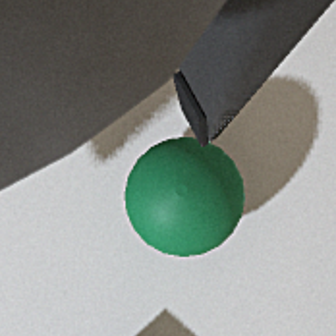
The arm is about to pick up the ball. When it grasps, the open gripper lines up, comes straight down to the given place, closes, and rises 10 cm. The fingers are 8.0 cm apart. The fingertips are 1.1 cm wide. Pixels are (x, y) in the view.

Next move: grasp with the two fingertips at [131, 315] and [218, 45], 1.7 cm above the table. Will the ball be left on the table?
No
